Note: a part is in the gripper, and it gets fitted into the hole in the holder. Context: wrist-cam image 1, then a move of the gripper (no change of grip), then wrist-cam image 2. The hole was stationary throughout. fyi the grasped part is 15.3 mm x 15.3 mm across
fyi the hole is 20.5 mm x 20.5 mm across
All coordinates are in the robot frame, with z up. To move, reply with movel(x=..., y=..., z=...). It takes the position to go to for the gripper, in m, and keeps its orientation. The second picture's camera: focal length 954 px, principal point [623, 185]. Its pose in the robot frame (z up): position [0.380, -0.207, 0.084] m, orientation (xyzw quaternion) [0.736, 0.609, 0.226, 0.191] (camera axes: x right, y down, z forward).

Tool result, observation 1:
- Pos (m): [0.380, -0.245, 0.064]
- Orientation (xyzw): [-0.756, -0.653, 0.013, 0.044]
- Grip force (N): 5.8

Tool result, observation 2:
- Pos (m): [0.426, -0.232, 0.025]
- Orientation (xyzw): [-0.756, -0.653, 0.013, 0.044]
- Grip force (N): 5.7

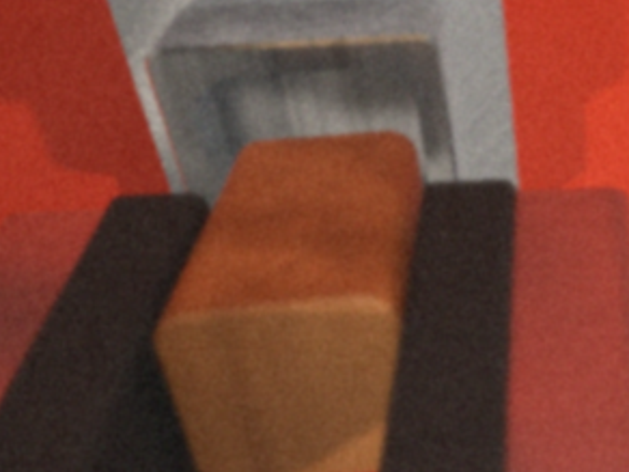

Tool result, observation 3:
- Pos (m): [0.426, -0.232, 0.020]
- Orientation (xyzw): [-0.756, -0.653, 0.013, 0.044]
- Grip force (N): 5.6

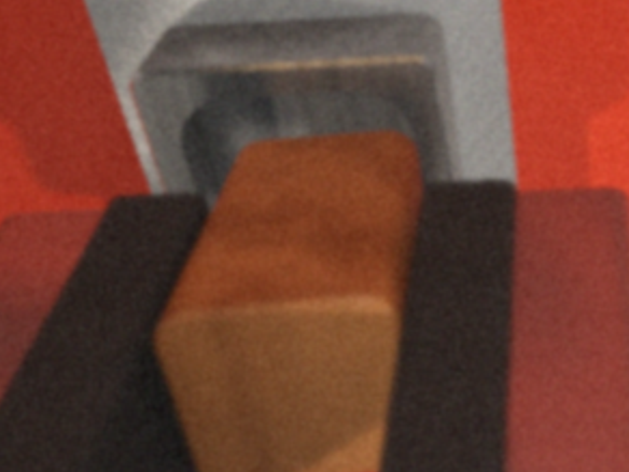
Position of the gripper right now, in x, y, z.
[0.426, -0.232, 0.020]
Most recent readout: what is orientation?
[-0.756, -0.653, 0.013, 0.044]
